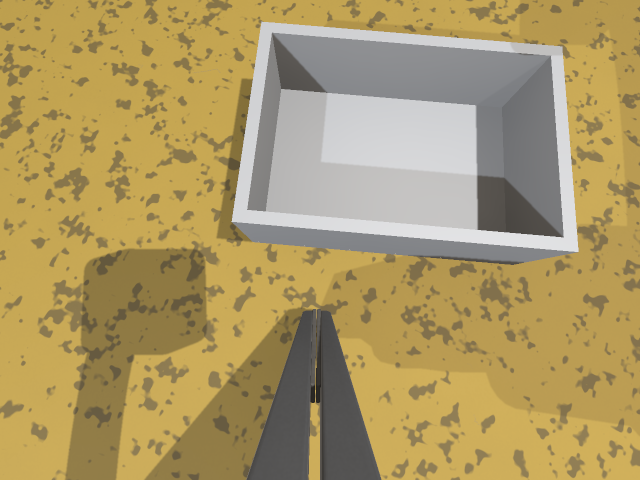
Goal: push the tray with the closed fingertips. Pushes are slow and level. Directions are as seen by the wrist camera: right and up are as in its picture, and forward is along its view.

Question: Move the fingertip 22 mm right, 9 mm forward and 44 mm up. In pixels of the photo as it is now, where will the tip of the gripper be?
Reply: (377, 194)

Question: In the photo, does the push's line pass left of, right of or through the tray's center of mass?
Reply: Through it

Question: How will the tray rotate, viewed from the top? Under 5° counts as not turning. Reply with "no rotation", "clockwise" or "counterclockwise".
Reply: no rotation
